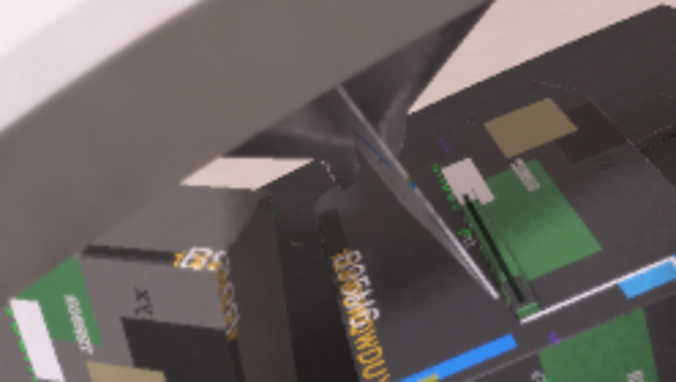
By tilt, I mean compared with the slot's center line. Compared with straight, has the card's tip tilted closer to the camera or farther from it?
Farther from the camera.

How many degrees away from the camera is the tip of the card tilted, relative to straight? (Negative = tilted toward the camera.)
7°

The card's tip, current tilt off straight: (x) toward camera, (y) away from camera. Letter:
y

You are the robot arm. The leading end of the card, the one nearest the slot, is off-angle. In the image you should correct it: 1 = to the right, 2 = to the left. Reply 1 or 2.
2

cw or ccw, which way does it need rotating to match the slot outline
cw

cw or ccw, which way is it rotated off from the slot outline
ccw

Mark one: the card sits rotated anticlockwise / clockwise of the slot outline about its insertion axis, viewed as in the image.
anticlockwise

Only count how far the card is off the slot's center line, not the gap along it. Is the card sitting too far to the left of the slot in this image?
Yes
